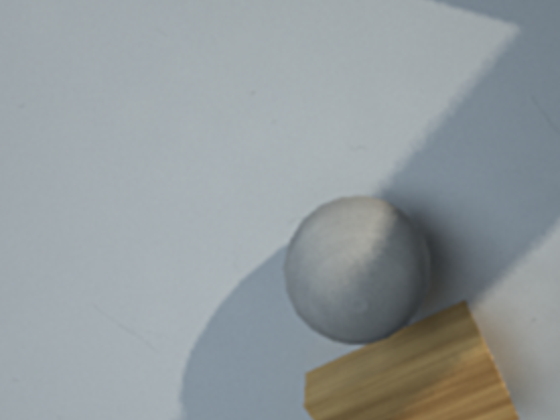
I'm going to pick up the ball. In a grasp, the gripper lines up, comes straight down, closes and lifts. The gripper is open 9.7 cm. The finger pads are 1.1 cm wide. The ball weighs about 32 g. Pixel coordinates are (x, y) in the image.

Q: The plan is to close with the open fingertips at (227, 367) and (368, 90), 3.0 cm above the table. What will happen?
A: It slips out as the fingers close.
